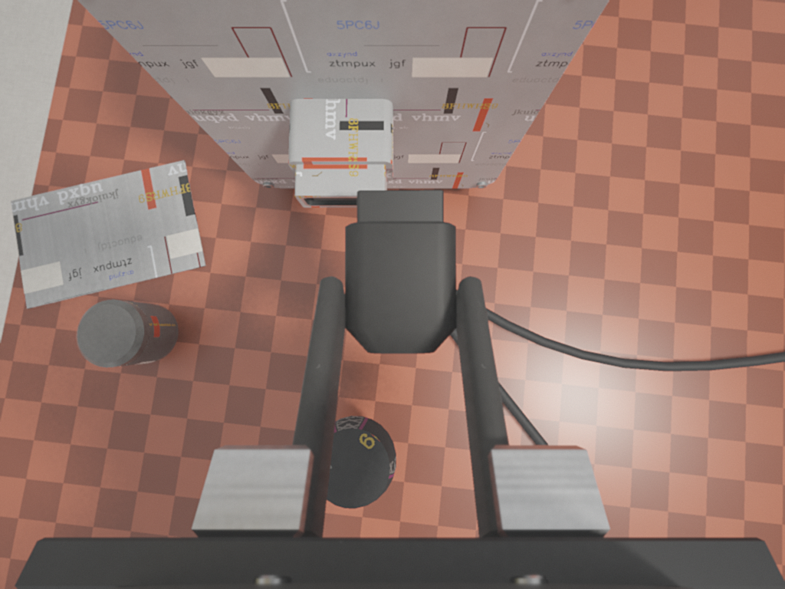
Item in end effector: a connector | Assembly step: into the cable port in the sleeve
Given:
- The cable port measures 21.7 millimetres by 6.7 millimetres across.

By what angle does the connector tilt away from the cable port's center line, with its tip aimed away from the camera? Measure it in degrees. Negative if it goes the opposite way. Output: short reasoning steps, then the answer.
If it were straight, the connector would be seen about 70° from end-on
It's seen about 75° from end-on
Its tail end leans 75 - 70 = 5° away from the camera, so its tip points towards the camera
Answer: -5
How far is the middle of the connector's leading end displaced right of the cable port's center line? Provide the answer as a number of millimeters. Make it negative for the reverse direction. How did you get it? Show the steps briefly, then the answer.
Tip at [400, 193], cable port at [342, 201]
Gap along the axis ≈ 3.6 mm
Pushed straight in, it lands at [400, 179]
Its miss has a component of 57.3 px right
Scale that way ≈ 3.7 px/mm
Offset = 57.3 / 3.7 = 15.5 mm
Answer: 15.5
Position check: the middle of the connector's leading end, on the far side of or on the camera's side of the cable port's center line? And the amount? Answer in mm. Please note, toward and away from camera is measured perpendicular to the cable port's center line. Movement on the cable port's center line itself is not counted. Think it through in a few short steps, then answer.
Tip at [400, 193], cable port at [342, 201]
Gap along the axis ≈ 3.6 mm
Pushed straight in, it lands at [400, 179]
Its miss has a component of 24.1 px towards the camera
Scale that way ≈ 1.33 px/mm
Offset = 24.1 / 1.33 = 18.1 mm
Answer: 18.1 mm to the camera's side
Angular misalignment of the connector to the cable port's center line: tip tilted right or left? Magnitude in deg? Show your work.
Tip at [400, 193]
30 mm back along its center line: [400, 313]
If it were straight, that would be at [400, 313]
The difference has a component of 1.4 px right
At about 4.07 px/mm, that's 1.4 / 4.07 = 0.3 mm
Its tail end leans asin(0.3 / 30) = 1° that way, so its tip points left
Answer: 1 deg left
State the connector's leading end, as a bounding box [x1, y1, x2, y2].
[356, 189, 444, 196]
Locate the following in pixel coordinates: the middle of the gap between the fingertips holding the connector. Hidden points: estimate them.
[400, 292]
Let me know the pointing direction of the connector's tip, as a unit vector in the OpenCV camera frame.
[0.00, -1.00, 0.01]
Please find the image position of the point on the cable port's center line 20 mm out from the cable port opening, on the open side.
[341, 269]
